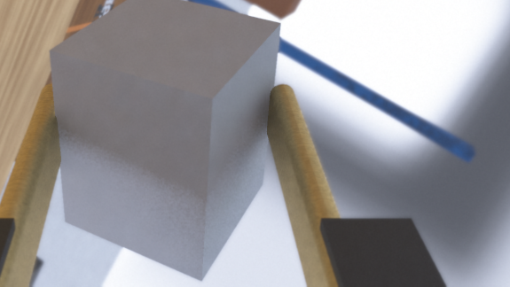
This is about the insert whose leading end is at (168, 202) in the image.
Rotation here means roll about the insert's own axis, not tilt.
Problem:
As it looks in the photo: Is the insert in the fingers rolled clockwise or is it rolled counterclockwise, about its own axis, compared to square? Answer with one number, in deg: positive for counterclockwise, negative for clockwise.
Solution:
-29
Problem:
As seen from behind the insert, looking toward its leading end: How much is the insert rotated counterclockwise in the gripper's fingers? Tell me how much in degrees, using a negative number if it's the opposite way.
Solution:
-29
